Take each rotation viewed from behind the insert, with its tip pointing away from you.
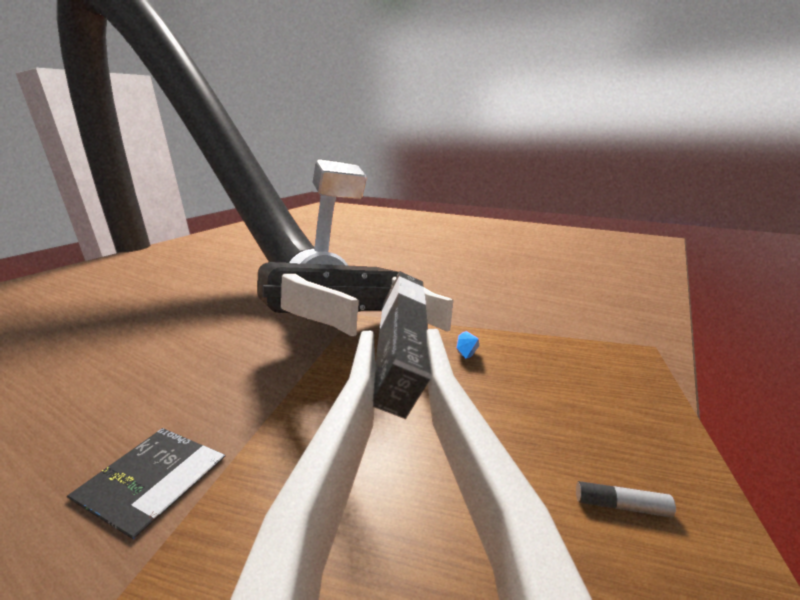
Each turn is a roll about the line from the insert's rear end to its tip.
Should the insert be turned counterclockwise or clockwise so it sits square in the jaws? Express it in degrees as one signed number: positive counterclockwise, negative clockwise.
27

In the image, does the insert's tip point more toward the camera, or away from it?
away
